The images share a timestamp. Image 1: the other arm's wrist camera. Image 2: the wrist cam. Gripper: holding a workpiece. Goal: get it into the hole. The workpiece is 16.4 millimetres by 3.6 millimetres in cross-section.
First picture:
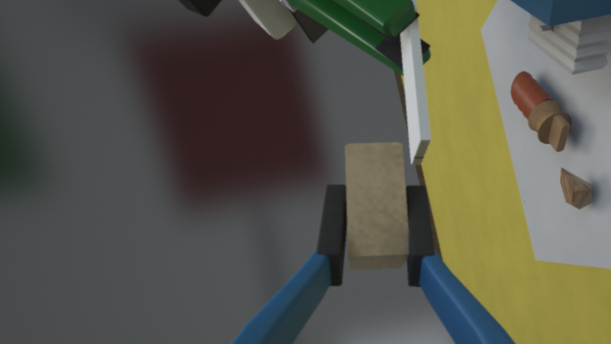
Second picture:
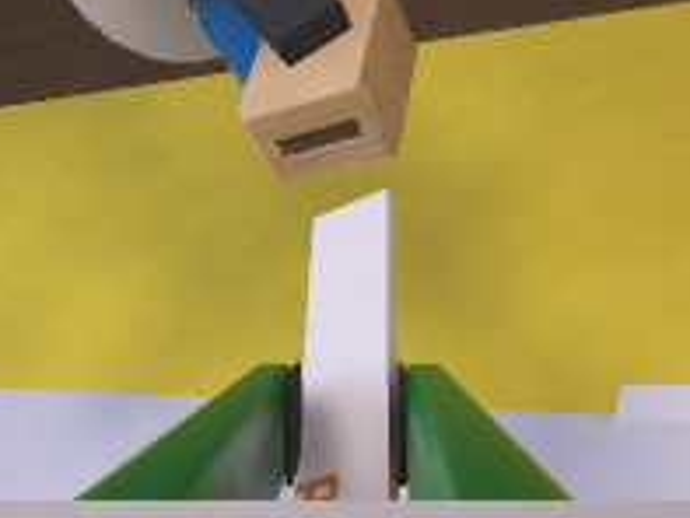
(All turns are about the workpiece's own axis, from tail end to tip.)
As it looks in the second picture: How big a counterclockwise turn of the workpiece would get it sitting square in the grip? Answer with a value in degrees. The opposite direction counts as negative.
-27.3
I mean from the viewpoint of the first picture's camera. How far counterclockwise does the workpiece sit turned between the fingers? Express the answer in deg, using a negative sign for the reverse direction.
-27.3
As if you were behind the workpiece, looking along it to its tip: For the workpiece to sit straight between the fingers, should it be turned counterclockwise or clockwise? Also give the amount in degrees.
Clockwise, 27.3°
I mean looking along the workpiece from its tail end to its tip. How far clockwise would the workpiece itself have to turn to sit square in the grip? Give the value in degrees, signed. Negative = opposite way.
+27.3
